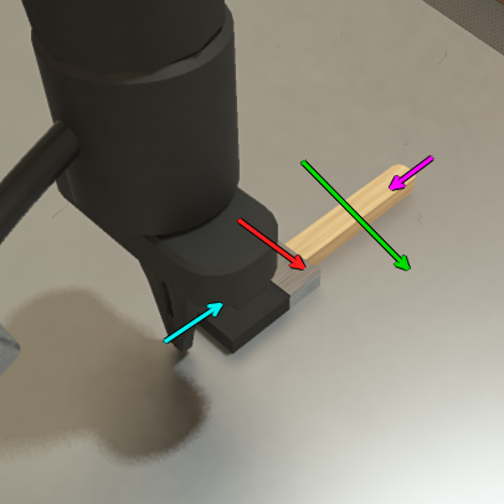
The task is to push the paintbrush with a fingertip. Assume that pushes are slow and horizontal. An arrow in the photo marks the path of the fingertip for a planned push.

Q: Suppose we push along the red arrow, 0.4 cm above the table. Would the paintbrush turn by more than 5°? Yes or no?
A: Yes
